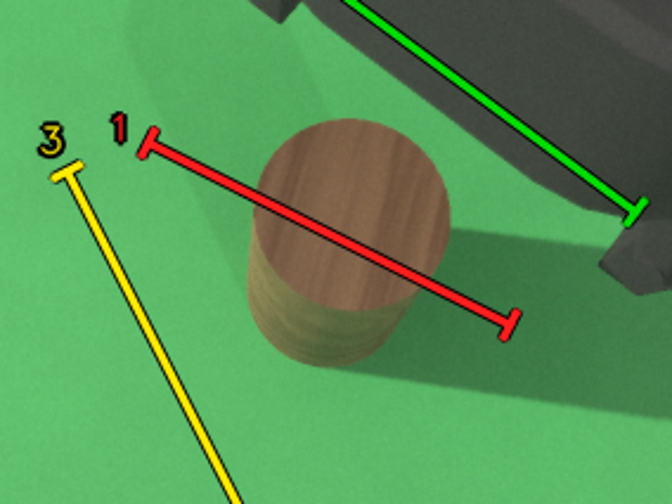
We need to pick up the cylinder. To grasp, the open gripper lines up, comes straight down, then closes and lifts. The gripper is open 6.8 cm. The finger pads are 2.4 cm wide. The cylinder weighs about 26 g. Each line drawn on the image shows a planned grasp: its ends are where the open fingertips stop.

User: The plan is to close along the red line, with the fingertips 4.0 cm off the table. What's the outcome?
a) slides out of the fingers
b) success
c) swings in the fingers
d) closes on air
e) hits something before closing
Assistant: b
